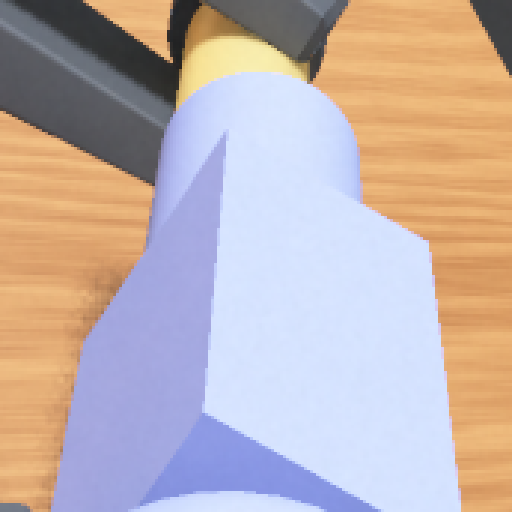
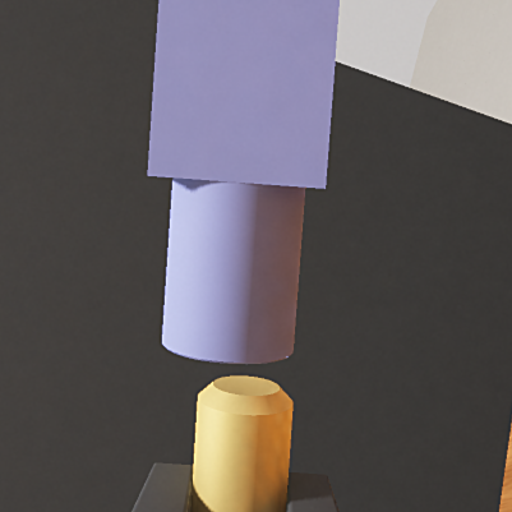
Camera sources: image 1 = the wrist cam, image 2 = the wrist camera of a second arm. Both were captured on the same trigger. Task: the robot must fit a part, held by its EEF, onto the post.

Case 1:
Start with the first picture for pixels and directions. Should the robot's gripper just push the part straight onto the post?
Not yet. Move the part 2.0 mm left and 2.4 mm away from the camera. Then guide it straight on.
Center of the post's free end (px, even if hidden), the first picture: [238, 160]
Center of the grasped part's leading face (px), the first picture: [259, 162]
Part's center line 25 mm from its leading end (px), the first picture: [252, 301]
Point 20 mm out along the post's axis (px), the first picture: [231, 262]
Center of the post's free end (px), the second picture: [246, 385]
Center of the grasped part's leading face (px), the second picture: [227, 346]
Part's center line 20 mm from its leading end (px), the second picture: [237, 206]
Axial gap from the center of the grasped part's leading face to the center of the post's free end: 5.1 mm
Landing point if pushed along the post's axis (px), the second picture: [225, 382]
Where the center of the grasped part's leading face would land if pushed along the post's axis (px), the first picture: [260, 139]
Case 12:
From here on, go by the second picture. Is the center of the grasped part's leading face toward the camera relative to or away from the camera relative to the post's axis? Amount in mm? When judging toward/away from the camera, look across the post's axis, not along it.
Away, 0.7 mm
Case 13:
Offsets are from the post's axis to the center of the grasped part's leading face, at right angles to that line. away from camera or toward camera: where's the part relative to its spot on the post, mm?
away from camera, 0.7 mm
